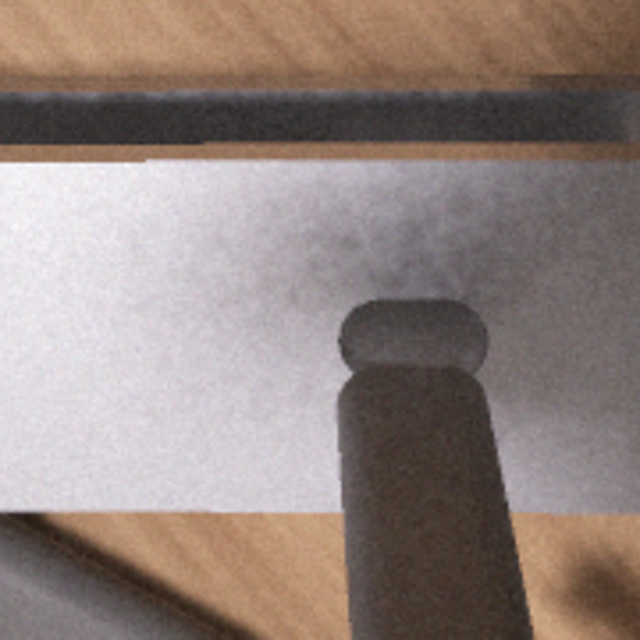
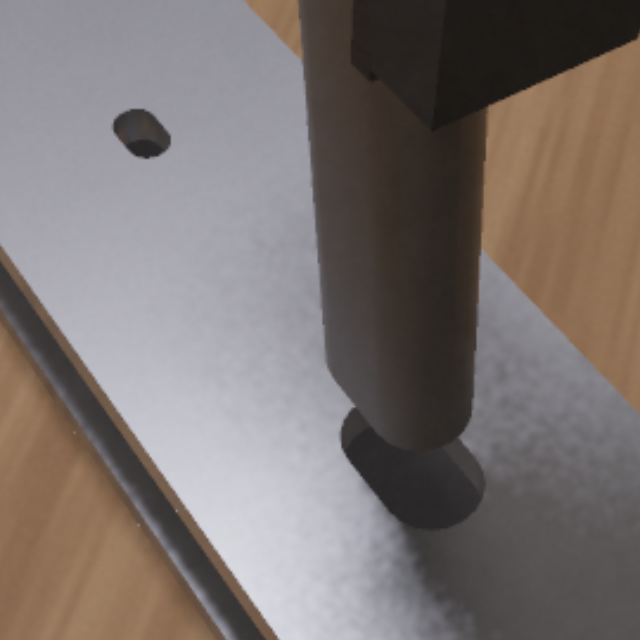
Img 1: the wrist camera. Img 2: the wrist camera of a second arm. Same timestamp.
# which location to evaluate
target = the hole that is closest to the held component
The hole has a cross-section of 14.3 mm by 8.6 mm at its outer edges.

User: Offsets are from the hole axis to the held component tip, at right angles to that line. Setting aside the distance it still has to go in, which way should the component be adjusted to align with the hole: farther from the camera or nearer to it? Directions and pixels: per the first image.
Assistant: Nearer
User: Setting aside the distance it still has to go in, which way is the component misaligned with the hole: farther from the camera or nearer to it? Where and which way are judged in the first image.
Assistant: Farther
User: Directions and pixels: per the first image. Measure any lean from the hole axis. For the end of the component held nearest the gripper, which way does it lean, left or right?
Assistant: right
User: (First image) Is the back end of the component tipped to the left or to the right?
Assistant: right
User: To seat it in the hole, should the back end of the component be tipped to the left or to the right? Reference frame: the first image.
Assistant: left
